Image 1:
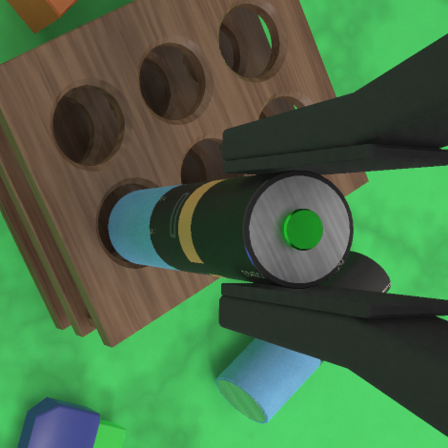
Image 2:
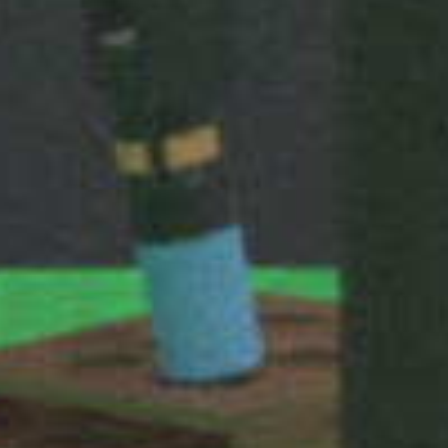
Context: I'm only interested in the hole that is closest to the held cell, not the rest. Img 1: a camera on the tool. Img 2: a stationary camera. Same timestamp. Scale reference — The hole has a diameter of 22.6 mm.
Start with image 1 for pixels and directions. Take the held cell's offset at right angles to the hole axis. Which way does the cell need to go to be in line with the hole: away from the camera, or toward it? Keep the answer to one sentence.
It needs to go toward the camera.

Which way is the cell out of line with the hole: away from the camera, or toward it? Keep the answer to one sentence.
It is out of line away from the camera.

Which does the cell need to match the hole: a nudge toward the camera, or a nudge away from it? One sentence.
It needs a nudge toward the camera.

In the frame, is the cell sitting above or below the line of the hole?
Below

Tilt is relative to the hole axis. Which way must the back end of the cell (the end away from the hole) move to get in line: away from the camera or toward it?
Away from the camera

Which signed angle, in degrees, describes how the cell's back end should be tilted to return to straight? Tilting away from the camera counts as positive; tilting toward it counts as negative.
+11.1°

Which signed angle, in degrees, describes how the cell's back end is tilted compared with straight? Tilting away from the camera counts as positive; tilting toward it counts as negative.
-11.1°
